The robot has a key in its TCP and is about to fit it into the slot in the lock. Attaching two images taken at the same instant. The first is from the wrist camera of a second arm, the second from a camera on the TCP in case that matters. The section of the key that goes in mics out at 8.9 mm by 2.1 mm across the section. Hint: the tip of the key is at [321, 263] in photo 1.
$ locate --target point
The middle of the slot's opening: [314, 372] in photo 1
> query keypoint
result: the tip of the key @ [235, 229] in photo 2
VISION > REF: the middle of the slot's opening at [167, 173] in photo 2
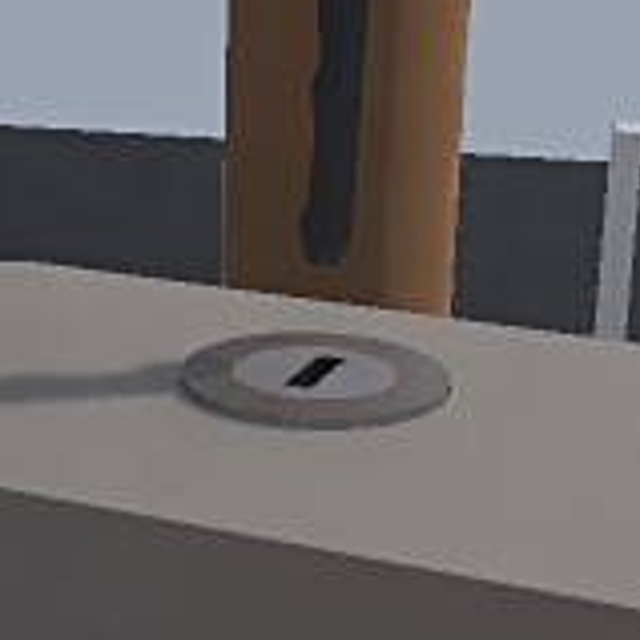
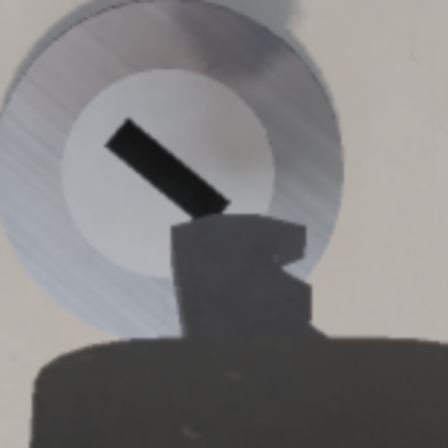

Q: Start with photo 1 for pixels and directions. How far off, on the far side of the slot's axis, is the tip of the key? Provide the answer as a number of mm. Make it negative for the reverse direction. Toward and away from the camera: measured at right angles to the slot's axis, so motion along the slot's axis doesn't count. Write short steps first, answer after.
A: Leading end at [321, 263], slot at [314, 372]
Gap along the axis ≈ 8.9 mm
Pushed straight in, it lands at [318, 354]
Its miss has a component of 17.3 px further from the camera
Scale that way ≈ 3.4 px/mm
Offset = 17.3 / 3.4 = 5.1 mm
So: 5.1

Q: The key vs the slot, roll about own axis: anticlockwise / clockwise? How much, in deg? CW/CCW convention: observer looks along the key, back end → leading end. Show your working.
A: Across its leading end, its midline runs from [310, 263] to [332, 263]
Matched to the slot, that would run from [310, 261] to [332, 264]
So it's rolled about 39° anticlockwise
So: 39° anticlockwise

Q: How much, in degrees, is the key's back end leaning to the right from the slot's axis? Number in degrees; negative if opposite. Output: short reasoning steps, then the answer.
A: Leading end at [321, 263]
20 mm back along its center line: [337, 43]
If it were straight, that would be at [329, 45]
The difference has a component of 7.4 px to the right
At about 11.25 px/mm, that's 7.4 / 11.25 = 0.7 mm
Its back end leans asin(0.7 / 20) = 2° that way, so its leading end points to the left
So: 2

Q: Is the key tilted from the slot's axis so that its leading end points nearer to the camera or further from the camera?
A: nearer
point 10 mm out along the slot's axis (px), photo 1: [318, 265]
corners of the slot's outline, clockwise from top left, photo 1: [282, 385], [318, 355], [346, 359], [310, 389]
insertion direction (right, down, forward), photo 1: [-0.02, 0.95, 0.30]
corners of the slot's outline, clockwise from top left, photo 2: [127, 116], [231, 202], [207, 230], [103, 145]
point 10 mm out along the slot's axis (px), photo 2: [163, 202]
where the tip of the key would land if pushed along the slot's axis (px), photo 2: [234, 202]

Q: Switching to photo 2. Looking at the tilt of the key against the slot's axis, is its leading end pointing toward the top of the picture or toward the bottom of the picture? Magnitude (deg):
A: 3° up

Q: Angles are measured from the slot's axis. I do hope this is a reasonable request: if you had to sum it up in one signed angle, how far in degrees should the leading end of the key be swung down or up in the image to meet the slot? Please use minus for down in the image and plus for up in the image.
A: -3°

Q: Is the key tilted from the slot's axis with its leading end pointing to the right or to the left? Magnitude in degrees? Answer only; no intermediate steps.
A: 4° left

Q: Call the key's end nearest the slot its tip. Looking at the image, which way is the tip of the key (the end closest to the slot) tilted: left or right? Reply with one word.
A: left
